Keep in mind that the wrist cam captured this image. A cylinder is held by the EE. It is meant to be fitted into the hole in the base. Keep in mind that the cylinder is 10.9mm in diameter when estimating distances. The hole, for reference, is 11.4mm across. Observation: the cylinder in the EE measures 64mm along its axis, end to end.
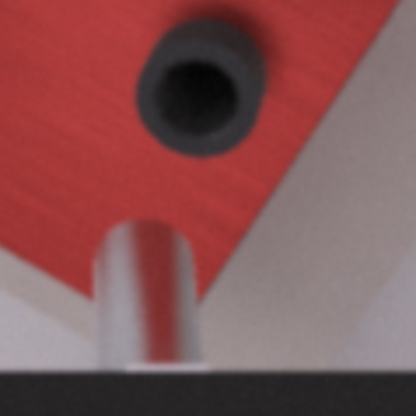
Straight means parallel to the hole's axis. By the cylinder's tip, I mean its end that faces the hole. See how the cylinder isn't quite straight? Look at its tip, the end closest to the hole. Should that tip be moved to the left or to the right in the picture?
Right
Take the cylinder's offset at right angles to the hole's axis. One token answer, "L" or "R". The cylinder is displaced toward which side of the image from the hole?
R
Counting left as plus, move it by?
1.3 mm
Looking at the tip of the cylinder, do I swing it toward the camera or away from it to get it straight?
Toward
